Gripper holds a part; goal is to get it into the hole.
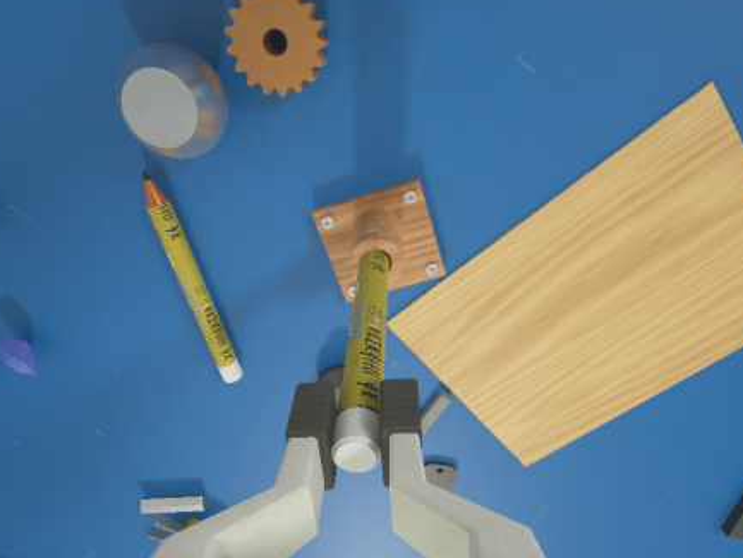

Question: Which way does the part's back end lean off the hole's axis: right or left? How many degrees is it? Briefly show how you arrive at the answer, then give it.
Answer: Leading end at [375, 247]
50 mm back along its center line: [369, 314]
If it were straight, that would be at [371, 311]
The difference has a component of 2.3 px left
At about 3.39 px/mm, that's 2.3 / 3.39 = 0.7 mm
Its back end leans asin(0.7 / 50) = 1° that way, so its leading end points right
Final answer: 1° left
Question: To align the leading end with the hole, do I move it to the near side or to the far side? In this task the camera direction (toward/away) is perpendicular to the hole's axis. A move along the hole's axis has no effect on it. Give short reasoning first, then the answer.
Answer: Leading end at [375, 247], hole at [376, 263]
Gap along the axis ≈ 1.2 mm
Pushed straight in, it lands at [375, 246]
Its miss has a component of 17.3 px to the near side
Scale that way ≈ 2.46 px/mm
Offset = 17.3 / 2.46 = 7.0 mm
Final answer: far side
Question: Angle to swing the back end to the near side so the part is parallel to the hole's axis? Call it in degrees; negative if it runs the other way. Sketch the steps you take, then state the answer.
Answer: If it were straight, the part would be seen about 22° from end-on
It's seen about 23° from end-on
Its back end leans 23 - 22 = 1° to the far side, so its leading end points to the near side
Final answer: 1
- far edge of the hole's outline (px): [375, 277]
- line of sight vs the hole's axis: 24°
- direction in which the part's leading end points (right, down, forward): [0.02, -0.53, 0.85]
